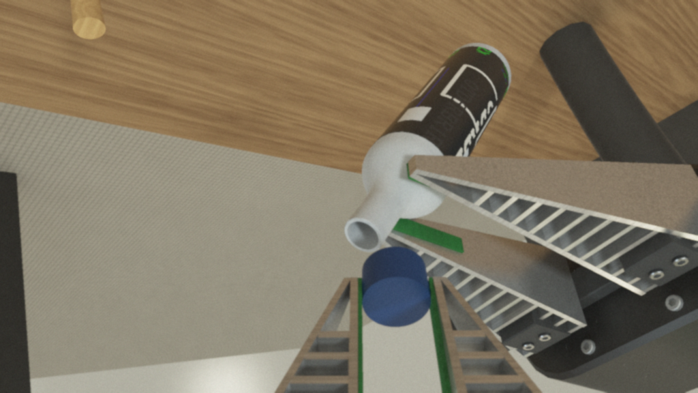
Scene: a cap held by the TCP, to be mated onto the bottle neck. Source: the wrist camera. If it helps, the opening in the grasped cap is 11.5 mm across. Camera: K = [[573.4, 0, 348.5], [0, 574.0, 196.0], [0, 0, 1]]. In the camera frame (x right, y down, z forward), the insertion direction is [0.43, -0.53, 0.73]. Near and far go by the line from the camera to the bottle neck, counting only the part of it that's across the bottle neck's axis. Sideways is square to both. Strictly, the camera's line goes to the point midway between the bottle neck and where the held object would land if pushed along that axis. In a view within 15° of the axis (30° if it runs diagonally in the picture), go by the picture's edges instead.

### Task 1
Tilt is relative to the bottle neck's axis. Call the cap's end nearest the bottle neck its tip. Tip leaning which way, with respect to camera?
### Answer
Away from the camera.
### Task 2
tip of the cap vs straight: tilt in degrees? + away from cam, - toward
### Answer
+12.7°
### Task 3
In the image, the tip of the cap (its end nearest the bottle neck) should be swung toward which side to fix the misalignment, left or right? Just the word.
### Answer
right
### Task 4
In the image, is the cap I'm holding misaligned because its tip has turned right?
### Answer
No
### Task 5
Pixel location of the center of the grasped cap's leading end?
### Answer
[393, 270]
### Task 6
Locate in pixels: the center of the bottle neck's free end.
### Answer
[362, 235]
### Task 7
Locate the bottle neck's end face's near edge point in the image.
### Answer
[370, 222]
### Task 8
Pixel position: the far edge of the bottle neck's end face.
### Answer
[355, 248]
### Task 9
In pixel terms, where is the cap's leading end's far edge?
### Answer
[381, 293]
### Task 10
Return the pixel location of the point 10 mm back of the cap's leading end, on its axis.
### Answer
[396, 299]
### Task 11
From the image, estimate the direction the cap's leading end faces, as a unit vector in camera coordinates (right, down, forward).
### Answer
[0.01, -0.55, 0.83]
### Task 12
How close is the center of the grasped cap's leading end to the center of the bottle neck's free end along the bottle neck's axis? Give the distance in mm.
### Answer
5.8 mm
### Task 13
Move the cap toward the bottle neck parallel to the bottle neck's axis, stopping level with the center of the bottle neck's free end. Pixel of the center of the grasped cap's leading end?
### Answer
[402, 256]
